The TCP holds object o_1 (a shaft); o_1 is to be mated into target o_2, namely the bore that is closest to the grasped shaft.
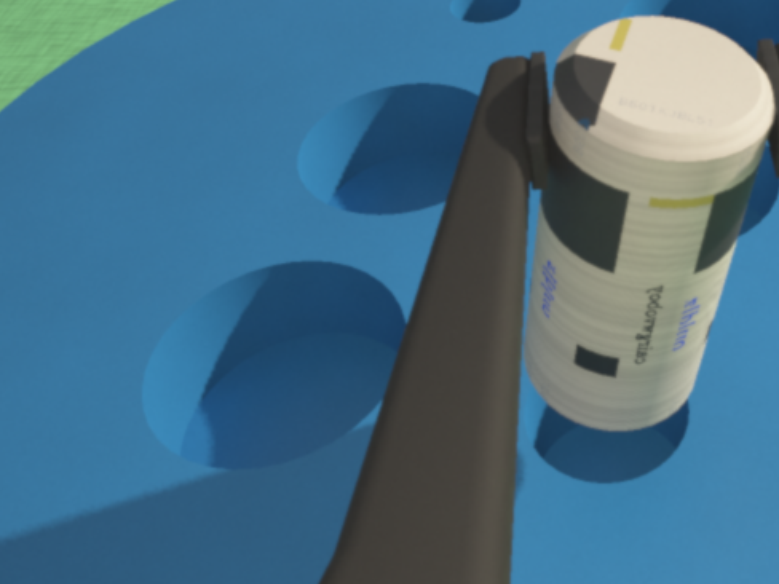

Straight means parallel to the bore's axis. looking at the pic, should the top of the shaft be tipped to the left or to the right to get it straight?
left

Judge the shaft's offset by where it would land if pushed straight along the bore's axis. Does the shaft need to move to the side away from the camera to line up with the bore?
Yes

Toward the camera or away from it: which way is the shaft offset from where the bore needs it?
Toward

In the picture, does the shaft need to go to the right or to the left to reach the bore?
It needs to go to the left.

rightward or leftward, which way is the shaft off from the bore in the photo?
rightward

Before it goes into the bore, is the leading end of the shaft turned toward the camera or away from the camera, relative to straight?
away
